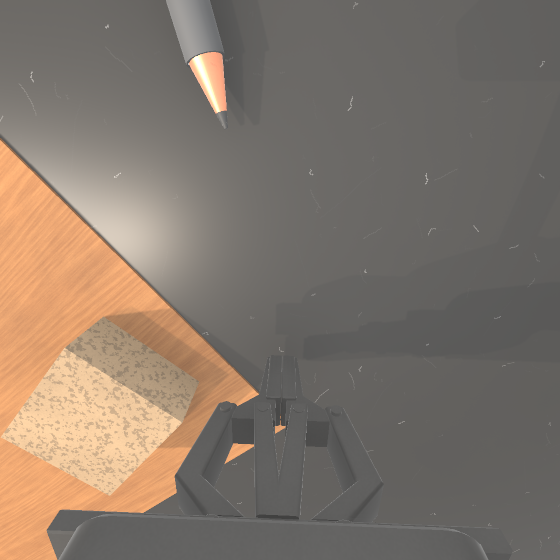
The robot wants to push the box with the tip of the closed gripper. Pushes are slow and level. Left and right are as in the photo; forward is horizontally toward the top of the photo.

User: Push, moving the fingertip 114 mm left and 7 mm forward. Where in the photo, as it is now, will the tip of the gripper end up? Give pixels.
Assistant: (68, 353)

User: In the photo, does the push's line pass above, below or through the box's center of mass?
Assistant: Above it

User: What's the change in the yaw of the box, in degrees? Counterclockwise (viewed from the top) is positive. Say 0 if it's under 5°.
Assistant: 31
